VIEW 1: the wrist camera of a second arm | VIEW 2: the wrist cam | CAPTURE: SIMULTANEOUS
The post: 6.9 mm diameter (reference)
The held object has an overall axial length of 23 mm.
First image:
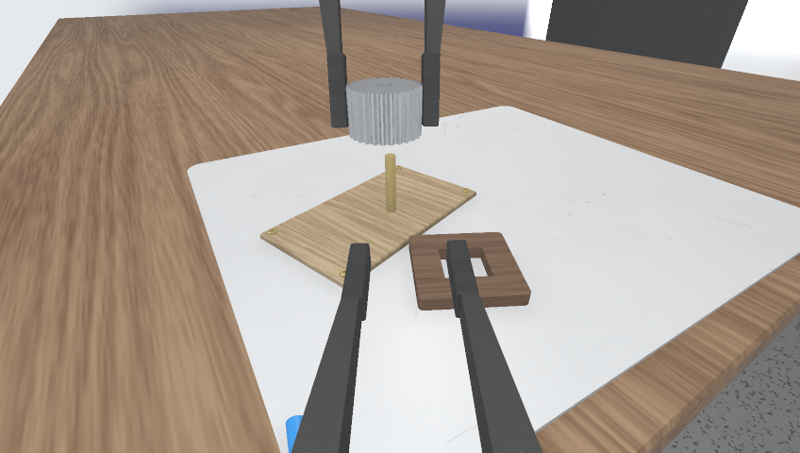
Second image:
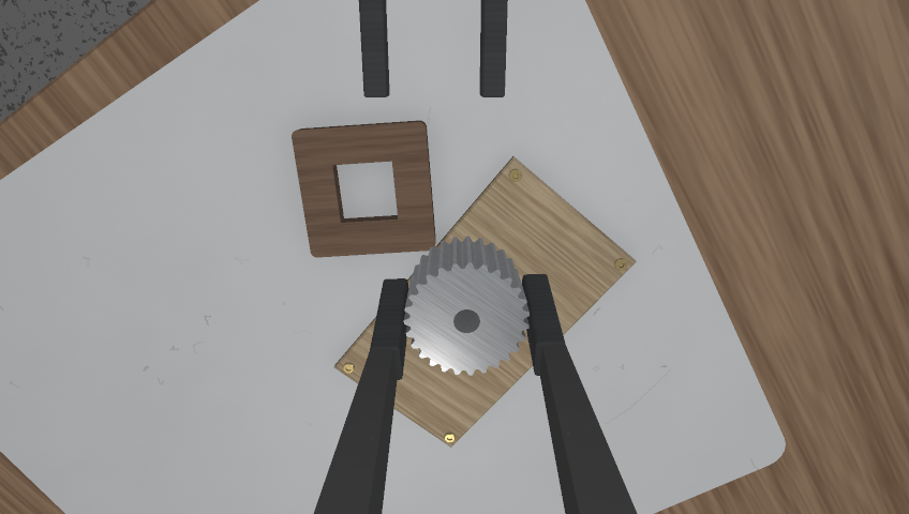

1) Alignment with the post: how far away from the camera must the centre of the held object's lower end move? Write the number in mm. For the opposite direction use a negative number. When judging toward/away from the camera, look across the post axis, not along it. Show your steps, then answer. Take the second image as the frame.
The second image: leading end at [465, 288], post at [460, 359]
The first image: leading end at [385, 133], post at [390, 155]
Let g be the gap along the axis, d the offset away from the second image's camera, and s the offset to the right in the second image
s ≈ 2.1 mm
In the second image it looks -22.7 mm out along the axis: 0.5 g + 0.86 d - 0.01 s = -22.7
In the first image it looks 10.7 mm out along the axis: 0.92 g + 0.38 d = 10.7
Solving: g = 29.6 mm, d = -43.6 mm
Final answer: 43.6
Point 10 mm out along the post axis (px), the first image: [390, 140]
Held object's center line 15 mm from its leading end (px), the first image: [384, 102]
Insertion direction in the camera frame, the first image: [0.00, 0.84, 0.54]
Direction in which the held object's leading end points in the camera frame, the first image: [0.01, 0.86, 0.52]
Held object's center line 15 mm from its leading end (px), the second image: [466, 308]
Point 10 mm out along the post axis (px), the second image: [460, 372]
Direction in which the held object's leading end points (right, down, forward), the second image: [0.00, -0.35, 0.94]
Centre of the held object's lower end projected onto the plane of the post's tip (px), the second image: [464, 258]
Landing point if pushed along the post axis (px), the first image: [386, 187]
